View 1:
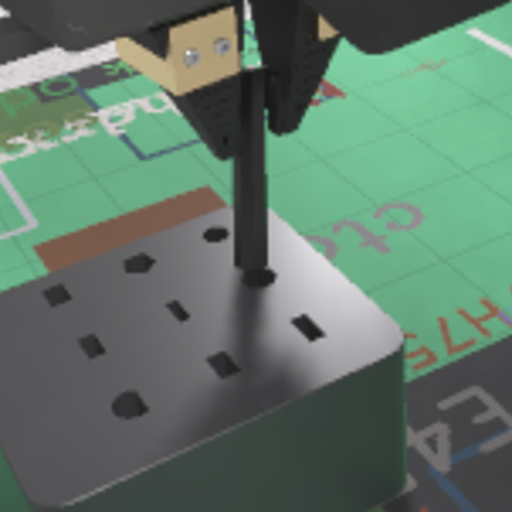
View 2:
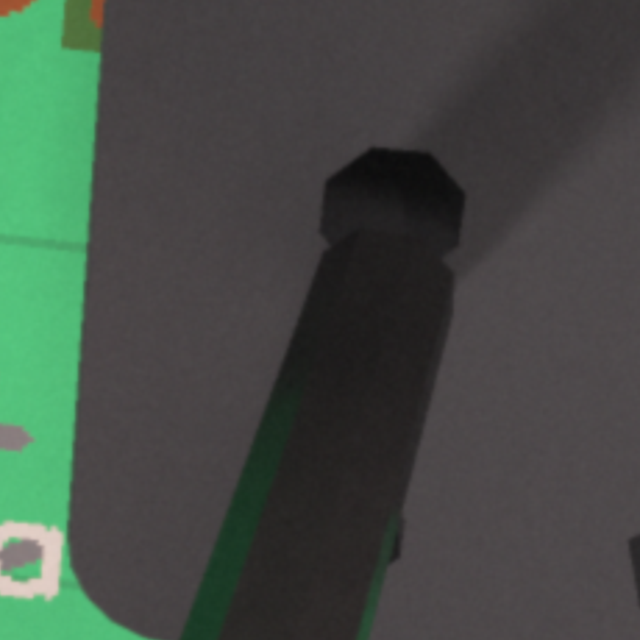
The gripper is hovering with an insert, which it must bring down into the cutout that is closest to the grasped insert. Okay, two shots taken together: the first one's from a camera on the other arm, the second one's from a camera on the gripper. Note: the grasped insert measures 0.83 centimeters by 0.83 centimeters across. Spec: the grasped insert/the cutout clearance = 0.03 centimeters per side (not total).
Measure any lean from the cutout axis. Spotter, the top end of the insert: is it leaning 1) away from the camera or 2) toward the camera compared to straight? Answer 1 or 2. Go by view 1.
1

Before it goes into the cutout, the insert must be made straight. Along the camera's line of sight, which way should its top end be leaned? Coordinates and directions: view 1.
Toward the camera

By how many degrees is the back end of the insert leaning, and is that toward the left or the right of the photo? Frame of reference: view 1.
5°, toward the right.

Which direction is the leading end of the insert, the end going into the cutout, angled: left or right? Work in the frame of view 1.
left

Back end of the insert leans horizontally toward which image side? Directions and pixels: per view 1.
Right

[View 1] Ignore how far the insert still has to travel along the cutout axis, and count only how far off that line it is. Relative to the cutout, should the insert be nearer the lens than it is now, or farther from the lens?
Nearer

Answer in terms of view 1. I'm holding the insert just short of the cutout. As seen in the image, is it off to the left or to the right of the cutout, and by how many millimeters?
To the left, 2 mm

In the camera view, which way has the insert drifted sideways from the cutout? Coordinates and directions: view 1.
To the left
